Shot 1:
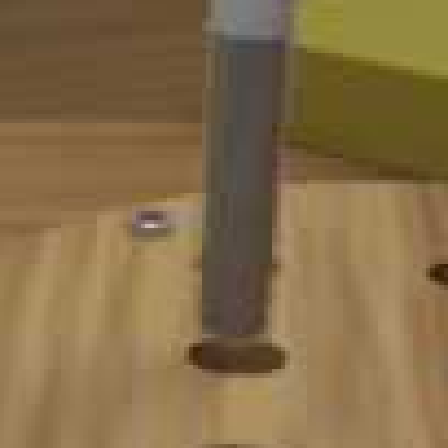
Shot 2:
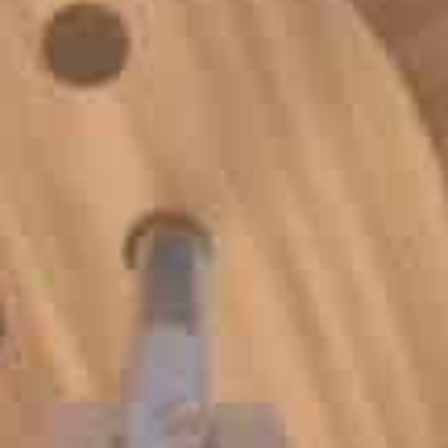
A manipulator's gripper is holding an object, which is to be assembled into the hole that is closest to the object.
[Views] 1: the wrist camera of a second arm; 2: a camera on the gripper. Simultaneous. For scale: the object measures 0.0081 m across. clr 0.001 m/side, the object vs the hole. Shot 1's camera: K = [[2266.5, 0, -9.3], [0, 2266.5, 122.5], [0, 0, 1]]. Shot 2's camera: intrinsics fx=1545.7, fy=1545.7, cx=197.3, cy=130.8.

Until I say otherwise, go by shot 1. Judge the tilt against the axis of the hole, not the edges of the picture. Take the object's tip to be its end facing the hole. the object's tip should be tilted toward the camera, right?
no
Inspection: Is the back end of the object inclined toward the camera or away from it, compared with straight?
The back end is inclined 2° away from the camera.
